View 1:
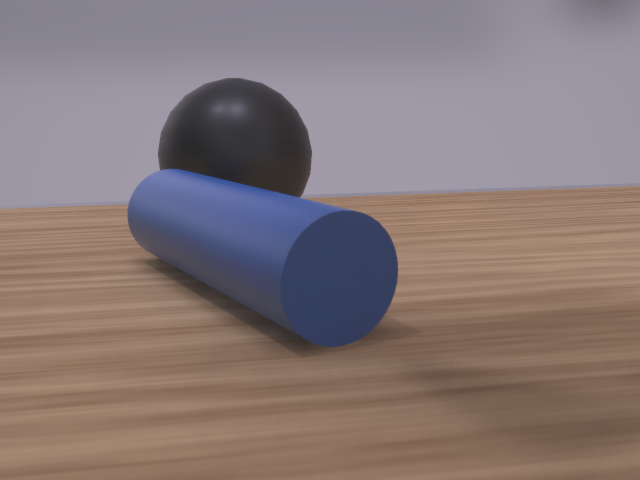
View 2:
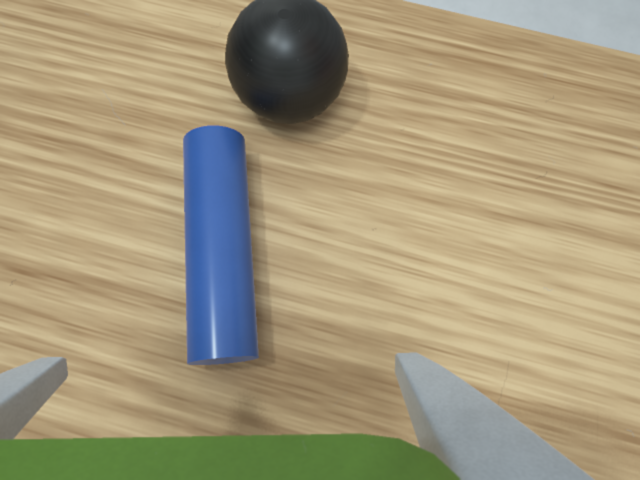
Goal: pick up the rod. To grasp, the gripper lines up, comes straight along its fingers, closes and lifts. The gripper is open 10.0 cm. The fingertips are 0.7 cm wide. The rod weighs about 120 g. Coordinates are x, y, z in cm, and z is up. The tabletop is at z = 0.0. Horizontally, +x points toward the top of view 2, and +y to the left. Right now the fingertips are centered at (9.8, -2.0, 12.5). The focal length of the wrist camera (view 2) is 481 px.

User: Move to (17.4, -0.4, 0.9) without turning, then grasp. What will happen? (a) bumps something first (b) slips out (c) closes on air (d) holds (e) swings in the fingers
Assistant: d

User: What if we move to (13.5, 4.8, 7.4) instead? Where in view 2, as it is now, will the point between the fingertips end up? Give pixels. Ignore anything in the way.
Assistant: (95, 282)

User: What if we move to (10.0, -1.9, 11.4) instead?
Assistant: (232, 360)

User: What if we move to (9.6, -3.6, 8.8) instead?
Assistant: (288, 375)

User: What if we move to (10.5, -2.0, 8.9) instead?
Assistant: (247, 351)

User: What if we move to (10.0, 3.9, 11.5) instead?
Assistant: (54, 359)

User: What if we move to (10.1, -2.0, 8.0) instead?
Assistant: (249, 364)

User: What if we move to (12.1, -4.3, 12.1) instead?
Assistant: (307, 292)

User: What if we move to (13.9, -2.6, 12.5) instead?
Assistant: (258, 237)
